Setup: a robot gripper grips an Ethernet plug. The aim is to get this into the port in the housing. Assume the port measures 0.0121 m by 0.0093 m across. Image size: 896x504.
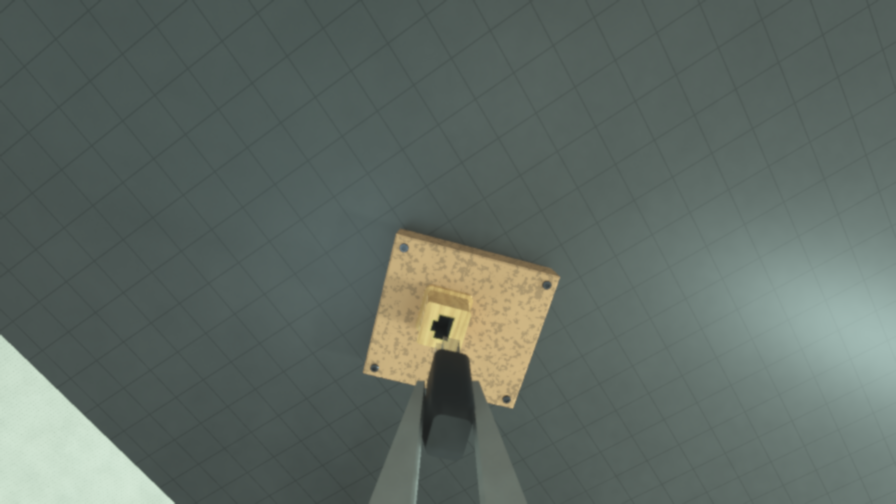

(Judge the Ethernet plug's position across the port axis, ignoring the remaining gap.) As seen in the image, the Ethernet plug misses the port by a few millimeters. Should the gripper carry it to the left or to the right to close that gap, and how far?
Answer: To the left, 2.0 mm
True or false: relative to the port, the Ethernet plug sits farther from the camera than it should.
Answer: True
